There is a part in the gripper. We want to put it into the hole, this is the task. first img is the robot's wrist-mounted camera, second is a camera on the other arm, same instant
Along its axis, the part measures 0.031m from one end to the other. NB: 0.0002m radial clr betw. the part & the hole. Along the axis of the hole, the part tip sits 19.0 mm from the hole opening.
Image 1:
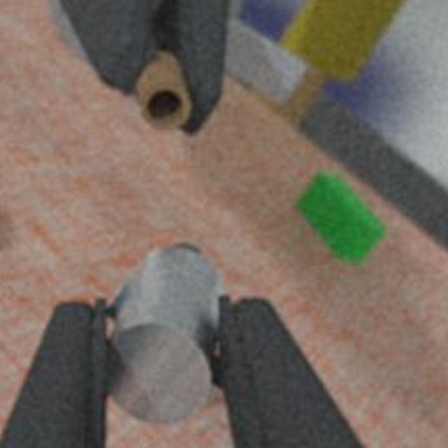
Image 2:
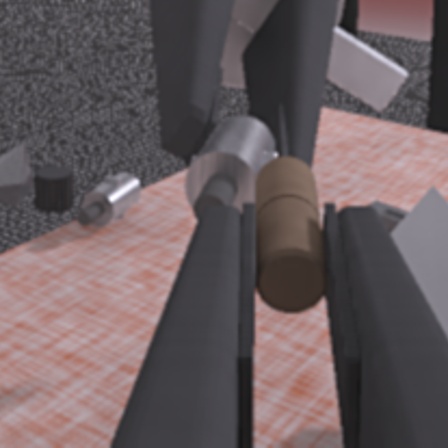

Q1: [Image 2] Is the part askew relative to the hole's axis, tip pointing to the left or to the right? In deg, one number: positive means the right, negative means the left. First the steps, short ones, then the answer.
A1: Tip at (209, 211)
30 mm back along its center line: (241, 149)
If it were straight, that would be at (217, 134)
The difference has a component of 24.2 px to the right
At about 4.97 px/mm, that's 24.2 / 4.97 = 4.9 mm
Its tail end leans asin(4.9 / 30) = 9° that way, so its tip points to the left
Final answer: -9
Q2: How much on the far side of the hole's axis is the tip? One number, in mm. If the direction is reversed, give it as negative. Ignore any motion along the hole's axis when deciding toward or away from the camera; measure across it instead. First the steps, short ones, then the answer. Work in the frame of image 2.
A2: Image 2: tip at (209, 211), hole at (285, 184)
Image 1: tip at (184, 259), hole at (165, 106)
Let g be the gap along the axis, d the offset away from image 2's camera, and s the offset to the right in image 2
s ≈ -11.6 mm
In image 2 it looks -3.5 mm out along the axis: 0.47 g - 0.88 d - 0.08 s = -3.5
In image 1 it looks 23.9 mm out along the axis: 0.29 g + 0.73 d - 0.62 s = 23.9
Solving: g = 19.2 mm, d = 15.3 mm
Final answer: 15.3
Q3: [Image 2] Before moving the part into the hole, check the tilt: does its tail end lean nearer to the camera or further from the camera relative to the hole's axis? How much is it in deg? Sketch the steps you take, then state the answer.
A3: Tip at (209, 211)
30 mm back along its center line: (241, 149)
If it were straight, that would be at (217, 134)
The difference has a component of 13.5 px further from the camera
At about 4.62 px/mm, that's 13.5 / 4.62 = 2.9 mm
Its tail end leans asin(2.9 / 30) = 6° that way, so its tip points nearer to the camera
Final answer: further, 6 degrees
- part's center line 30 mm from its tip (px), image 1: (156, 371)
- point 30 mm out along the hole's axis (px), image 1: (175, 169)
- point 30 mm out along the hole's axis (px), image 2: (280, 102)
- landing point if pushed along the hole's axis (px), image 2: (202, 277)
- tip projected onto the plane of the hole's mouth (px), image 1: (177, 209)
